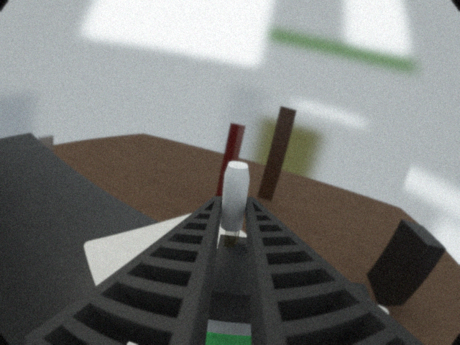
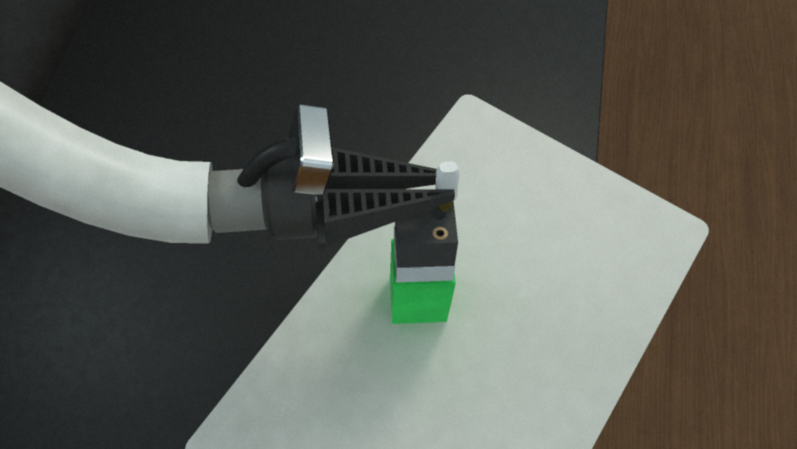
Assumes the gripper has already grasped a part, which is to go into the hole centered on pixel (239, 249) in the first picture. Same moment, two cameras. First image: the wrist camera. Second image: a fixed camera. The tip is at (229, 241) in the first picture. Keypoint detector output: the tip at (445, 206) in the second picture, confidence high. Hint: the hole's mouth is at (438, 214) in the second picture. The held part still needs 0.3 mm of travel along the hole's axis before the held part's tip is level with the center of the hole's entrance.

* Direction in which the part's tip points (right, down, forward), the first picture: [-0.09, 0.95, 0.31]
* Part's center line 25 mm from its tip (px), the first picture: (233, 209)
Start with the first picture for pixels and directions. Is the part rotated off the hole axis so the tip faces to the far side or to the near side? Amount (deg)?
Far side, 1.3°
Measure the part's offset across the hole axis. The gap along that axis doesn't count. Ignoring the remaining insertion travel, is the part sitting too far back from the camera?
Yes.
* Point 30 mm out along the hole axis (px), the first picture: (246, 208)
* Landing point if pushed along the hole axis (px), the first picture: (229, 242)
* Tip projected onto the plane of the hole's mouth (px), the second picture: (445, 206)
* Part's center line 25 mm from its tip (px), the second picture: (446, 188)
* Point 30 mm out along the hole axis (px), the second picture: (440, 192)
